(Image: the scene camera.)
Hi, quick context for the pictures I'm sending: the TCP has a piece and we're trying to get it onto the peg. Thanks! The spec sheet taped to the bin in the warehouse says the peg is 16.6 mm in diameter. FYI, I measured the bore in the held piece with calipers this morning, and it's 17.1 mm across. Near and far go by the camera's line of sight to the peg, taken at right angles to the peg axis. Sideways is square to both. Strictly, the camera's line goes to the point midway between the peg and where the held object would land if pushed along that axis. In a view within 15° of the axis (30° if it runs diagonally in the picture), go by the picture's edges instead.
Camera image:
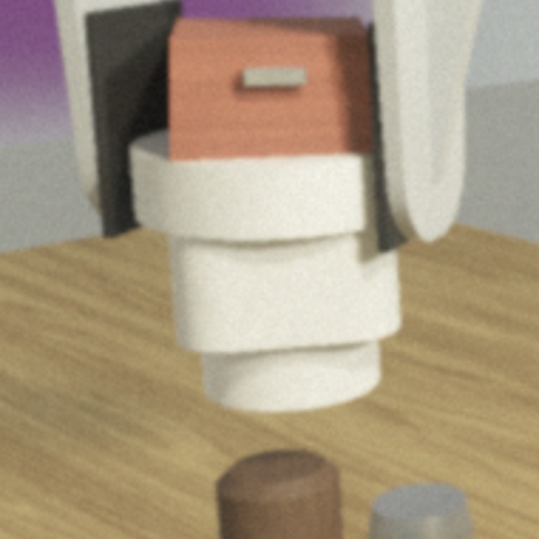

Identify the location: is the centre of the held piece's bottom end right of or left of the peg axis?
right
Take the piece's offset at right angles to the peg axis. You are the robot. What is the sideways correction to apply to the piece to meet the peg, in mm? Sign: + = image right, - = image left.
-2.8 mm
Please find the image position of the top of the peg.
(277, 465)
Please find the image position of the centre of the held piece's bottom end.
(293, 384)
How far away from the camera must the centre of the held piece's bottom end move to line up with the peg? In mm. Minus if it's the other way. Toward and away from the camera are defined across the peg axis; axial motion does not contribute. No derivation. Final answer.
-5.4
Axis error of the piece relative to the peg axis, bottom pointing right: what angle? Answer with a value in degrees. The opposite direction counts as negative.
0
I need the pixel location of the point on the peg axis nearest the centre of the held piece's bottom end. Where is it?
(272, 398)
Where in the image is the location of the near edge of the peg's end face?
(278, 482)
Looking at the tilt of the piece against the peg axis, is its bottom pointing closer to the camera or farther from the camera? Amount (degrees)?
0°
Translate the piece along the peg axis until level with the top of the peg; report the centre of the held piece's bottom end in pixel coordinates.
(297, 450)
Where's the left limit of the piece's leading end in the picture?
(204, 392)
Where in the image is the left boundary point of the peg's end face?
(228, 471)
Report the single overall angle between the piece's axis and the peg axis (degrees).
0°
